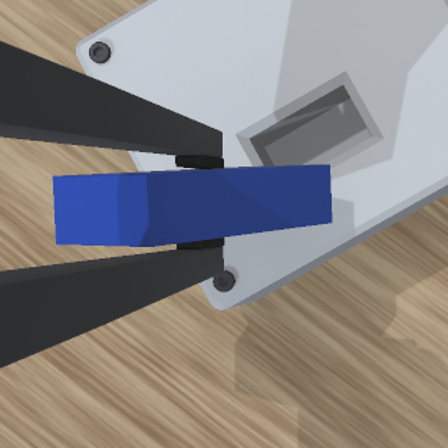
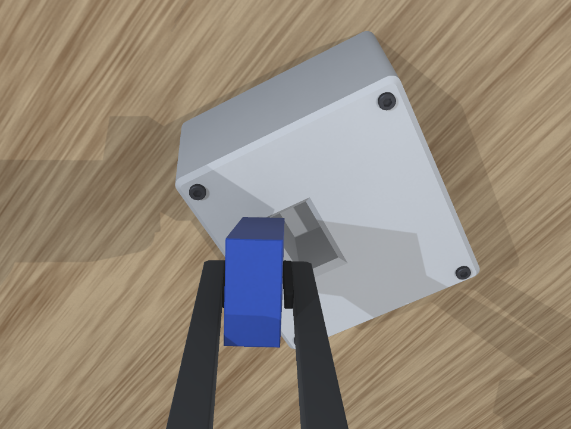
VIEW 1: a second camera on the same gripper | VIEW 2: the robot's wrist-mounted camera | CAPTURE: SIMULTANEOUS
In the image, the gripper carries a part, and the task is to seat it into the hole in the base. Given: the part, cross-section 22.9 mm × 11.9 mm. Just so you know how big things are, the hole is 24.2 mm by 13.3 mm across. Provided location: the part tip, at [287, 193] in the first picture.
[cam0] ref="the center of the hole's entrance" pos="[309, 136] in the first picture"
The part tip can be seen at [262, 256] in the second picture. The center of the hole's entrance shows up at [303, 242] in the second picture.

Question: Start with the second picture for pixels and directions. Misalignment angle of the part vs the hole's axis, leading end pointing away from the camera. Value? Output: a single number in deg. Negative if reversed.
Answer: 30
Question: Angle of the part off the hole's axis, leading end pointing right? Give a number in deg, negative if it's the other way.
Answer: 1
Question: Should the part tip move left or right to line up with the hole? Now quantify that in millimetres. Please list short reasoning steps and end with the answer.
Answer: Leading end at [262, 256], hole at [303, 242]
Gap along the axis ≈ 10.9 mm
Pushed straight in, it lands at [260, 234]
Its miss has a component of 41.5 px left
Scale that way ≈ 3.29 px/mm
Offset = 41.5 / 3.29 = 12.6 mm
=> 12.6 mm right
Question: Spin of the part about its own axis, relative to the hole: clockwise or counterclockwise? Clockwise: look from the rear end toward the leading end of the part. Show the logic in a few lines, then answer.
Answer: Across its leading end, its midline runs from [242, 256] to [283, 257]
Matched to the hole, that would run from [244, 266] to [281, 247]
So it's rolled about 29° clockwise
=> clockwise
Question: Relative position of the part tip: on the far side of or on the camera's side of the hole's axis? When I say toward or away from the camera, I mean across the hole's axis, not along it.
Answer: camera's side
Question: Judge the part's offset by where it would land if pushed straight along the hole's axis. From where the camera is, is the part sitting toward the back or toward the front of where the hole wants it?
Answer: front
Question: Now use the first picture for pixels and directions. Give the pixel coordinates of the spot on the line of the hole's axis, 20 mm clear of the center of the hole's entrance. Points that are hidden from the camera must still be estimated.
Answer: [296, 125]
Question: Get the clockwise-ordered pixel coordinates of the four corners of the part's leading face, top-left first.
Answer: [244, 166], [330, 164], [333, 222], [246, 222]
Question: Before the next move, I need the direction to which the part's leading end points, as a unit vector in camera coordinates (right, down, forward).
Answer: [0.57, -0.06, 0.82]
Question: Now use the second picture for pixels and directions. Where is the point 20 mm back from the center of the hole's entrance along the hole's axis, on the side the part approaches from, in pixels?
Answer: [311, 285]
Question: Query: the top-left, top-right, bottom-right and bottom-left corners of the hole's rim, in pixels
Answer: [266, 223], [306, 205], [339, 261], [301, 277]
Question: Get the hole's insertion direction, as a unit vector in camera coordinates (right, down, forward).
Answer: [-0.08, -0.56, 0.83]
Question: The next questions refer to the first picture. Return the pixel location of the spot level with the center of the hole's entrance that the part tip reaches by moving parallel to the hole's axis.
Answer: [294, 196]
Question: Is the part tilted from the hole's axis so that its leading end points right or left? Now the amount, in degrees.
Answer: 29 degrees right
